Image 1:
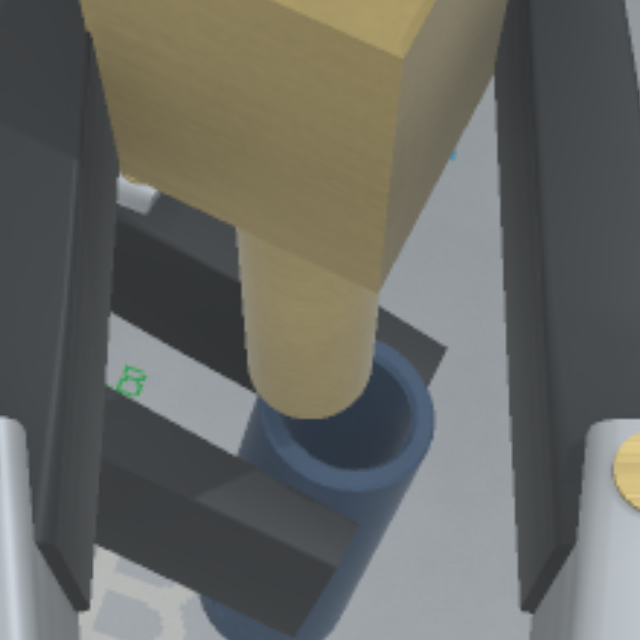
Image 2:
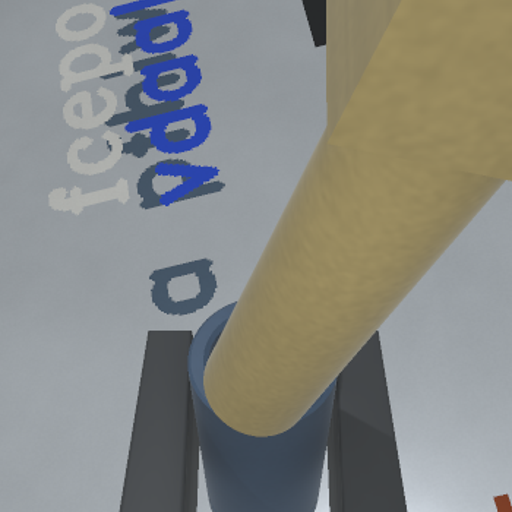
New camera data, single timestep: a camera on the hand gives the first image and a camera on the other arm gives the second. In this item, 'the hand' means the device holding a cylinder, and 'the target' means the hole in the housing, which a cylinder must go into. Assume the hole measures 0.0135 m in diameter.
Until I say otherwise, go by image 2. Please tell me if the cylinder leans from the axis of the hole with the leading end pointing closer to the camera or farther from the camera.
Farther
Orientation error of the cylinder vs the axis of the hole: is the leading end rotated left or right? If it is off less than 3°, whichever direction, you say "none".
Left
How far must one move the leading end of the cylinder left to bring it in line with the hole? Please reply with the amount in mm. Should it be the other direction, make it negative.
-0.8
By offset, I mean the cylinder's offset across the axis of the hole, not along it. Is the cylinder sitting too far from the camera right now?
No
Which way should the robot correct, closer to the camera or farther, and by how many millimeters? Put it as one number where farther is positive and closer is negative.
+5.6 mm
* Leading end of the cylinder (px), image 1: (310, 359)
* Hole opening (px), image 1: (348, 407)
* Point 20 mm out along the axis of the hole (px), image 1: (393, 302)
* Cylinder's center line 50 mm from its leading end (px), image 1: (312, 141)
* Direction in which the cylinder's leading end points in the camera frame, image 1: [-0.02, 0.44, 0.90]
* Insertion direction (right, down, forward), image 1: [-0.21, 0.60, 0.77]
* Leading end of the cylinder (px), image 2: (257, 385)
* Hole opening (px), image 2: (263, 358)
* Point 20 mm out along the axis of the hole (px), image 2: (263, 259)
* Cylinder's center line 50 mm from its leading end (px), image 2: (458, 84)
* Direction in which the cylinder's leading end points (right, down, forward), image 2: [-0.26, 0.35, 0.90]
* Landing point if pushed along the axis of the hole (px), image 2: (257, 399)
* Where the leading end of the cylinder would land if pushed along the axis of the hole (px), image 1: (303, 376)
